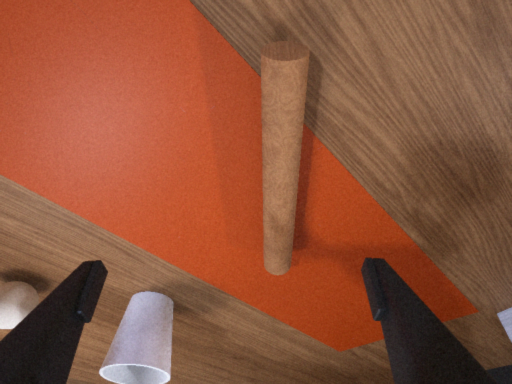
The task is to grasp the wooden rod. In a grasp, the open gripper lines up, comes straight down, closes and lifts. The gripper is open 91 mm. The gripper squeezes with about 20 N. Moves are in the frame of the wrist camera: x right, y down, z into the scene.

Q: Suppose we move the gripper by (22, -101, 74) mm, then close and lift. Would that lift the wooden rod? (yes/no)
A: yes

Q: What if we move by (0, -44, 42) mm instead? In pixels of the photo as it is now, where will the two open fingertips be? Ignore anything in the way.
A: (144, 154) and (335, 152)

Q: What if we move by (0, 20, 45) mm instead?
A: (146, 285) and (333, 284)

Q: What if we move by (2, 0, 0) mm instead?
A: (111, 265) and (369, 263)

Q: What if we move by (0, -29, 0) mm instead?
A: (105, 182) and (362, 179)
